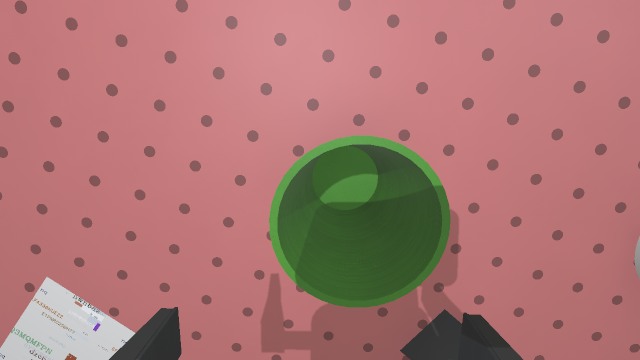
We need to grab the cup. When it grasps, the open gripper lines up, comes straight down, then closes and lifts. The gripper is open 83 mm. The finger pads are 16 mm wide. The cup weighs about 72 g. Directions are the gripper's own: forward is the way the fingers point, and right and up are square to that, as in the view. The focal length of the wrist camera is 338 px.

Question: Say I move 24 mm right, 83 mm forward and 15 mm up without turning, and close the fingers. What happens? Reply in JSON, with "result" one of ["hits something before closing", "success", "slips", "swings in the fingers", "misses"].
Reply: {"result": "hits something before closing"}

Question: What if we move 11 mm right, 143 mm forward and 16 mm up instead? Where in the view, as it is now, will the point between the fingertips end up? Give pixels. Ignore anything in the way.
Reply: (338, 180)
